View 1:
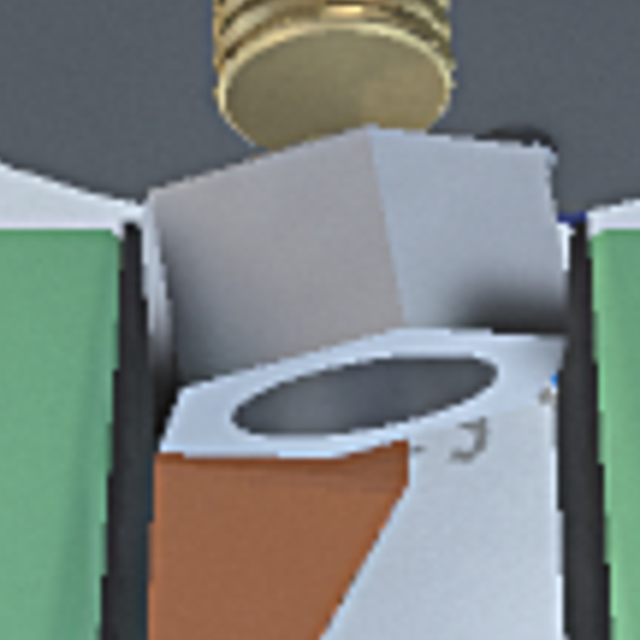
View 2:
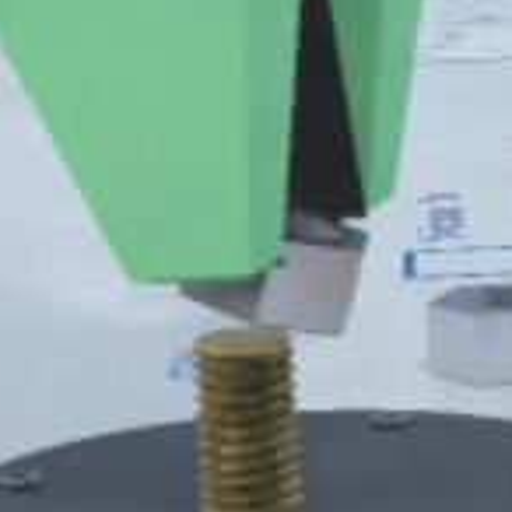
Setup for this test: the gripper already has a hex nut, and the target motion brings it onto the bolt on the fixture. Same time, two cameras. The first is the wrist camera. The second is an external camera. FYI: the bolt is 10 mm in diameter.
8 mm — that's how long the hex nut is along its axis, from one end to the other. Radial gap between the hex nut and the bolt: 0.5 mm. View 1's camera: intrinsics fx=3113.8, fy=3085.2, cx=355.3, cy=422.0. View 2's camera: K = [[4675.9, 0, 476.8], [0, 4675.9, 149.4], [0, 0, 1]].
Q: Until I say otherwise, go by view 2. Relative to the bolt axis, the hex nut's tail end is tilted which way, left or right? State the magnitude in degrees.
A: 17° right
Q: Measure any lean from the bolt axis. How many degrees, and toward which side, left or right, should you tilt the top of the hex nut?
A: 17 degrees, left
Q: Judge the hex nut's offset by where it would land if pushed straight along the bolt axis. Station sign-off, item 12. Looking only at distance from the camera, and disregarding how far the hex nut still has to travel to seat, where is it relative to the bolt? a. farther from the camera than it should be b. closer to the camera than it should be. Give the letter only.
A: b
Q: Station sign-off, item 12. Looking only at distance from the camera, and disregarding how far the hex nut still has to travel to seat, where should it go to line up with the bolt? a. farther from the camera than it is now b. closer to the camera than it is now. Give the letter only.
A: a
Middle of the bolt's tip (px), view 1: (335, 97)
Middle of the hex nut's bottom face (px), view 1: (328, 202)
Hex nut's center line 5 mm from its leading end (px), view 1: (349, 316)
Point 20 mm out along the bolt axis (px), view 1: (361, 525)
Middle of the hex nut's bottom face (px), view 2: (264, 306)
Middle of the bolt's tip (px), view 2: (242, 337)
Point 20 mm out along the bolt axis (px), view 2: (231, 132)
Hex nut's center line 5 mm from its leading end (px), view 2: (276, 256)
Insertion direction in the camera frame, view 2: [0.04, 0.98, 0.19]
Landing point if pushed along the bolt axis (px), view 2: (265, 340)
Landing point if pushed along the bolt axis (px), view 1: (324, 136)
